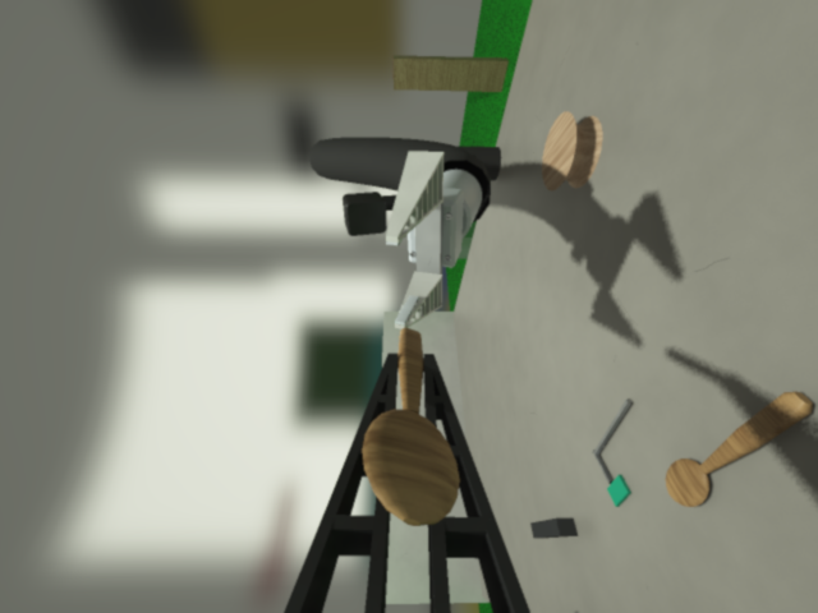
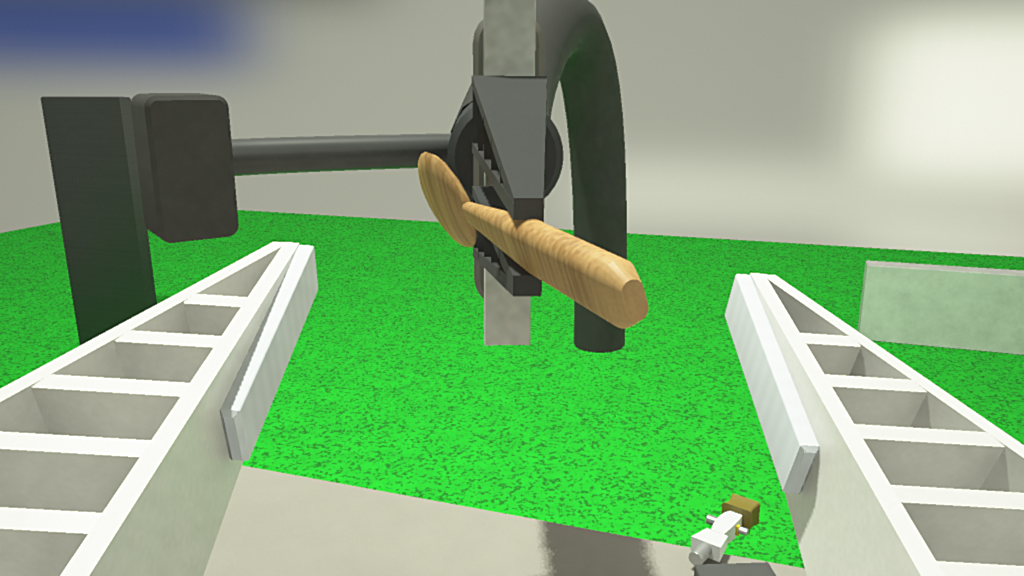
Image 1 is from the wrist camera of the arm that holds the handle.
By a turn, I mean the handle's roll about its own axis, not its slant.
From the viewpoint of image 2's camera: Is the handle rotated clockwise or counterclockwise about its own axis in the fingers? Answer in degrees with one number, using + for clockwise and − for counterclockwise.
-19
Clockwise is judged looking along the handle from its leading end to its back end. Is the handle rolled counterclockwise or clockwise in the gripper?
Counterclockwise
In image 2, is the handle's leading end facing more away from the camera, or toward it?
Toward
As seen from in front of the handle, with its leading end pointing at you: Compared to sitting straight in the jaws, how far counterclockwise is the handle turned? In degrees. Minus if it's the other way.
19
